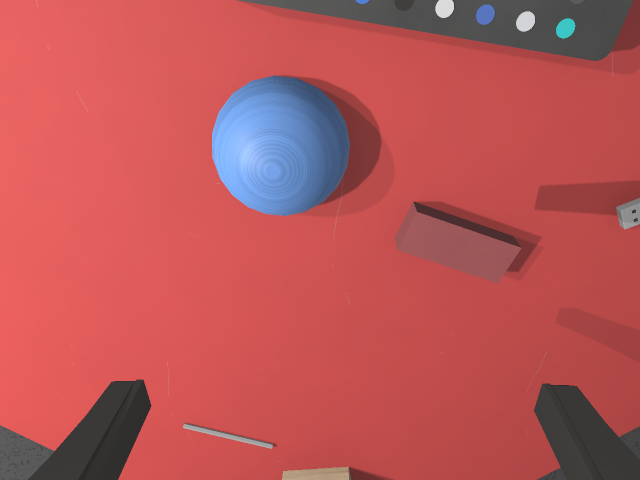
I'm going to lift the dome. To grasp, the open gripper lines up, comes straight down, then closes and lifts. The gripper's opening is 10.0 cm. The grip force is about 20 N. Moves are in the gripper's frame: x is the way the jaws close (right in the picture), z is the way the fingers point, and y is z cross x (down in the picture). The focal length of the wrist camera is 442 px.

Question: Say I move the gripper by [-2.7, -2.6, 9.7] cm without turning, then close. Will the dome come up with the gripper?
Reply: No
